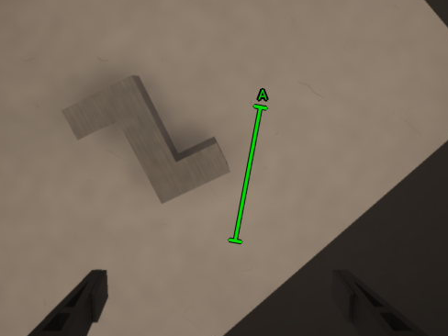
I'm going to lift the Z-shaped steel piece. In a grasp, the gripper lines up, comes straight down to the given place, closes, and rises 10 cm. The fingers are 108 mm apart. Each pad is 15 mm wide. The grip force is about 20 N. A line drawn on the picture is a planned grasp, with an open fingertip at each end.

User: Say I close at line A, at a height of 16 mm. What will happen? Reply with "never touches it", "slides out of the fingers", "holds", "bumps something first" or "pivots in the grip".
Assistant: never touches it
